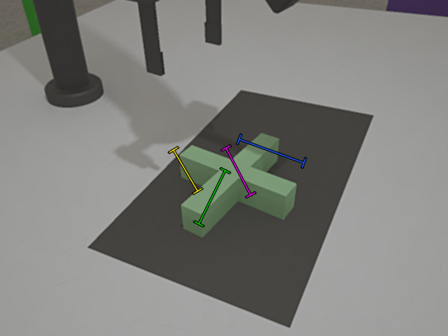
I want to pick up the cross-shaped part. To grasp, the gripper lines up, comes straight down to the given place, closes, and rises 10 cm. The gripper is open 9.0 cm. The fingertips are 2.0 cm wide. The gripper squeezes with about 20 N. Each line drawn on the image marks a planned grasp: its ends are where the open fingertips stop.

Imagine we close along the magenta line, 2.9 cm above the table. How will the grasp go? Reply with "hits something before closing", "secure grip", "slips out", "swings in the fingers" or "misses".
secure grip
